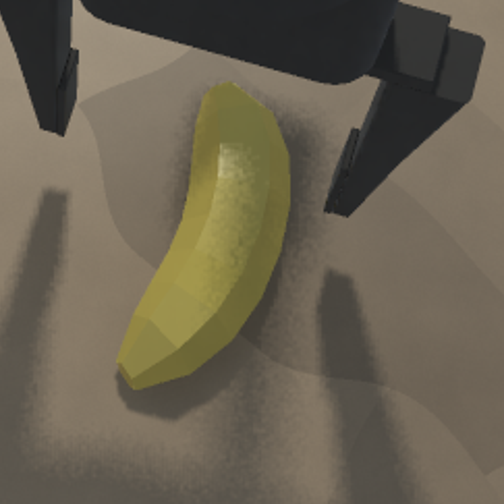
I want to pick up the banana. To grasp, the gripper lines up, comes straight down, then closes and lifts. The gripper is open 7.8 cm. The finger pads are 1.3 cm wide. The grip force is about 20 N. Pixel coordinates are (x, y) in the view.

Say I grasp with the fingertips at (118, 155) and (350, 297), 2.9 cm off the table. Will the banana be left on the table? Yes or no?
Yes
